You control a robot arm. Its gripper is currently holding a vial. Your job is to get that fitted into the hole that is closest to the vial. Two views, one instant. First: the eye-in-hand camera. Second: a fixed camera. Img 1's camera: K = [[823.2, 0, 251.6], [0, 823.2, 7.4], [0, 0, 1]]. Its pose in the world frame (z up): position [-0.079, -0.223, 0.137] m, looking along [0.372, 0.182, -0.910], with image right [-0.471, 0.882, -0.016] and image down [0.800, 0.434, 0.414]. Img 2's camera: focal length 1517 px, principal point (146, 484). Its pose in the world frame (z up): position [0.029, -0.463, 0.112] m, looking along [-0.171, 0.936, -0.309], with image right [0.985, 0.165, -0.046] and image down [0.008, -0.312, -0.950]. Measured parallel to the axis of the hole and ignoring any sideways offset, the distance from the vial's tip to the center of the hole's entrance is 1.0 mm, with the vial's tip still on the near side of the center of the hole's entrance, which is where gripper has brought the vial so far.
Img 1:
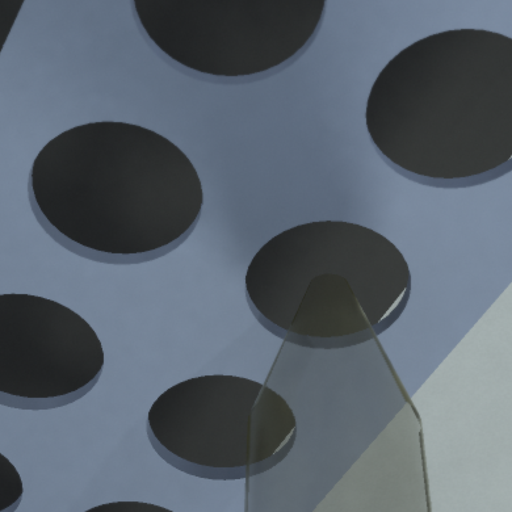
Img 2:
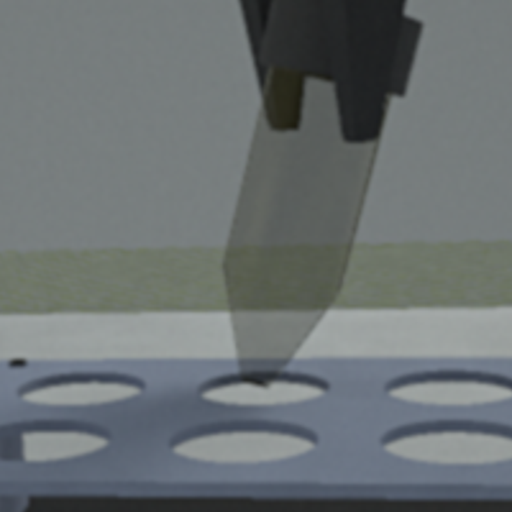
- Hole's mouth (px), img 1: (327, 287)
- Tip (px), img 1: (328, 284)
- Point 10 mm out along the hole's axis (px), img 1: (332, 336)
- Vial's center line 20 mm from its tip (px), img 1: (333, 413)
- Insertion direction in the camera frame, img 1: [0.02, -0.41, 0.91]
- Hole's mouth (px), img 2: (262, 387)
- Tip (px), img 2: (255, 383)
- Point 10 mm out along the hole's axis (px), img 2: (261, 338)
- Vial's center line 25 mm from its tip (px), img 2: (286, 260)
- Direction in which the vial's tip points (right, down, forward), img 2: [-0.22, 0.95, 0.24]
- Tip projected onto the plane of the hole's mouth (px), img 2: (255, 388)
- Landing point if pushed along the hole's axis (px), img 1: (328, 279)
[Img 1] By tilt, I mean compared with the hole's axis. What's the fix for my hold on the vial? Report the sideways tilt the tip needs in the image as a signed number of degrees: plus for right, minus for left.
-3°
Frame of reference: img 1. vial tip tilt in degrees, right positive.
3
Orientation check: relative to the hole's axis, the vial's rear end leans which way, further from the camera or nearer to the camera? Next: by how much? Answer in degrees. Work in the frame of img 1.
16° further
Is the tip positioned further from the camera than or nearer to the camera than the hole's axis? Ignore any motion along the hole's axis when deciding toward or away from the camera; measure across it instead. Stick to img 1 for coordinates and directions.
Nearer
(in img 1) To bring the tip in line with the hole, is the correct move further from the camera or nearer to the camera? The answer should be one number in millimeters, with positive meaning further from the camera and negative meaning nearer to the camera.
1.6
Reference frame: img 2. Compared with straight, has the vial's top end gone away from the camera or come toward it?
Away
